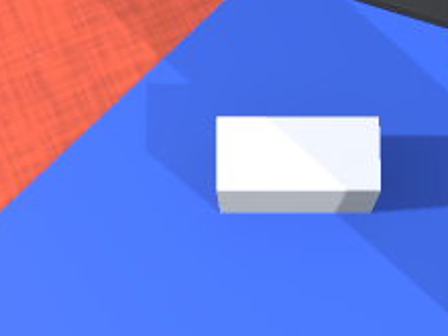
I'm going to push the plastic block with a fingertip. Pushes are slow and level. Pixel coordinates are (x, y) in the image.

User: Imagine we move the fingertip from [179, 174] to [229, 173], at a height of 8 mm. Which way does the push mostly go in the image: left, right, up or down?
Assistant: right

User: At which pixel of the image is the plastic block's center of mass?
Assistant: [296, 166]

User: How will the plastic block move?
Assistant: It slides along with almost no turn.
